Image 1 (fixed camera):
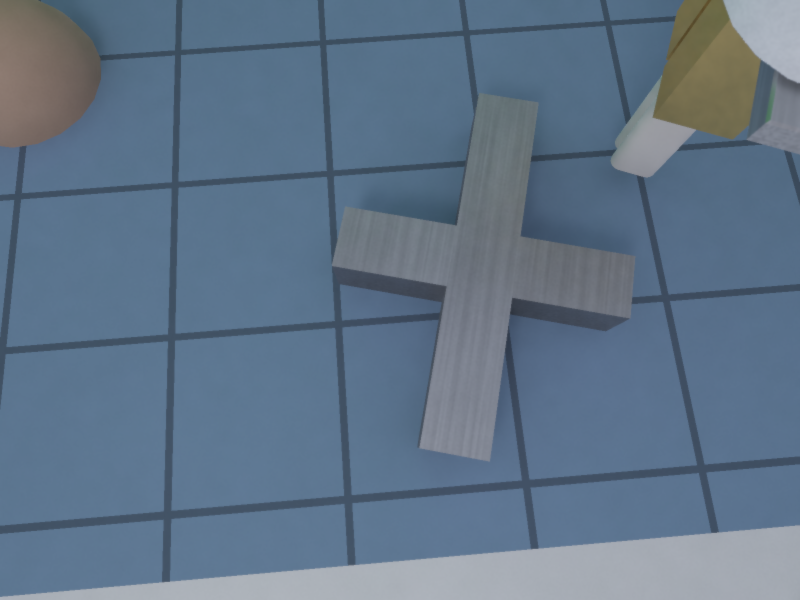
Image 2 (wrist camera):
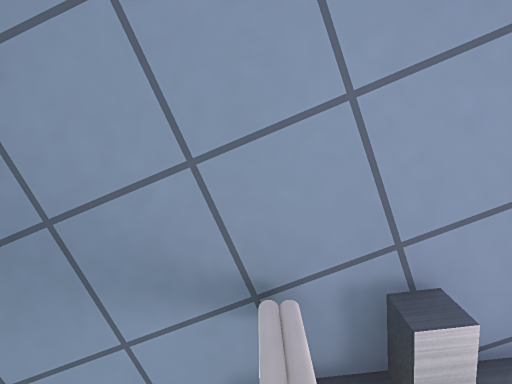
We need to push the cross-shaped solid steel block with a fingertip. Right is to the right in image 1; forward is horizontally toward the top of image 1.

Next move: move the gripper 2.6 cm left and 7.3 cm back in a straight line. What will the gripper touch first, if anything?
The cross-shaped solid steel block
